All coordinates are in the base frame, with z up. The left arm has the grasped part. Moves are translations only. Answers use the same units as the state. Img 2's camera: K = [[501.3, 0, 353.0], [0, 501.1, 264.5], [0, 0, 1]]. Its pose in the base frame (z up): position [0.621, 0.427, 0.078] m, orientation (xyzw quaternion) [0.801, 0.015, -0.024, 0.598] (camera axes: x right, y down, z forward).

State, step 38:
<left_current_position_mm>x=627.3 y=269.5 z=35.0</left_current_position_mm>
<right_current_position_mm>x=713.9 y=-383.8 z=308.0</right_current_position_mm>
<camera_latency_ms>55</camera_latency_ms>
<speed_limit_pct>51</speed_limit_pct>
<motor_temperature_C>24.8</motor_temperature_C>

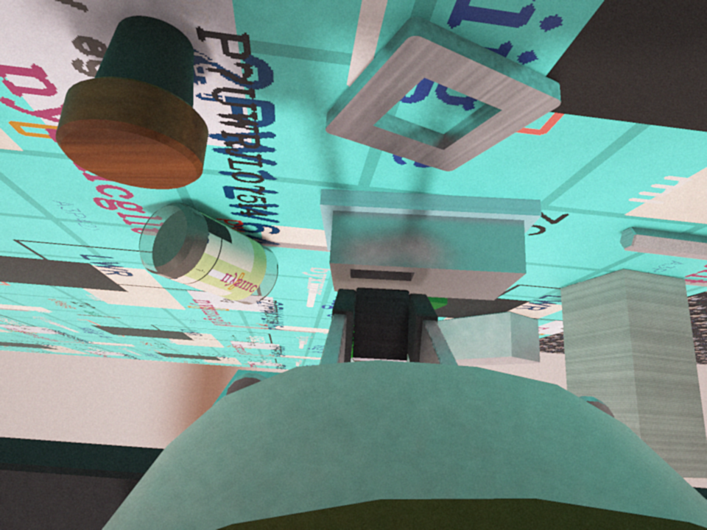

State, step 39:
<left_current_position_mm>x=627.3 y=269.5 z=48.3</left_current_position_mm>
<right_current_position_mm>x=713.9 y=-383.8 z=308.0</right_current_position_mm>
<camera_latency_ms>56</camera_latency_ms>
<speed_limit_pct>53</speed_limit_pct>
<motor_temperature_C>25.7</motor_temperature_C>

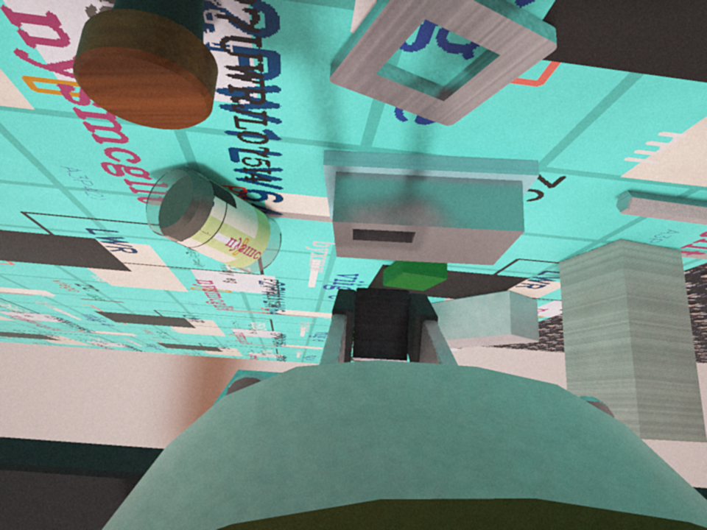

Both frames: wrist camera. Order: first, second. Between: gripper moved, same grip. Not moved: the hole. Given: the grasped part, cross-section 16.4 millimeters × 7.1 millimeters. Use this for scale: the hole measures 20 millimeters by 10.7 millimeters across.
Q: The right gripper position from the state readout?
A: x=713.9 y=-383.8 z=308.0

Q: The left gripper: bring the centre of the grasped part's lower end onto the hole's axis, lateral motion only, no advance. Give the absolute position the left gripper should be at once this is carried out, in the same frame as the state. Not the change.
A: x=626.9 y=269.4 z=48.3

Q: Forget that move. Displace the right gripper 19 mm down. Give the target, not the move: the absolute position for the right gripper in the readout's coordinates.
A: x=713.9 y=-383.8 z=289.0
